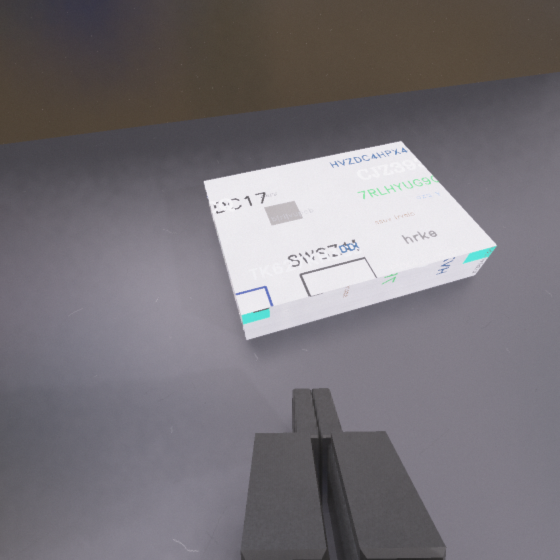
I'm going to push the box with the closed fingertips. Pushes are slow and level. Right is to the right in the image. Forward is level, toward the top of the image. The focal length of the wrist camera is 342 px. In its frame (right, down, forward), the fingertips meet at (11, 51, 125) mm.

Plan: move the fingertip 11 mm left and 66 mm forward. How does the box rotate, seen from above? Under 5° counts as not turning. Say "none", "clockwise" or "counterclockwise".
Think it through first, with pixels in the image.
The push goes from (311, 418) to (281, 274).
In the image, it goes mostly up.
The center of mass is at (334, 226). Projected to the push's height, it's at (335, 219).
The push's line passes left of the center of mass.
Pushing up, left of the center of mass, turns it clockwise.
Answer: clockwise

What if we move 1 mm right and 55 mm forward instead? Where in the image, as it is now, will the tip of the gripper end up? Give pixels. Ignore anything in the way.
(307, 294)

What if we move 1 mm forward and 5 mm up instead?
(311, 411)

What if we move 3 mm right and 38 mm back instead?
(327, 551)
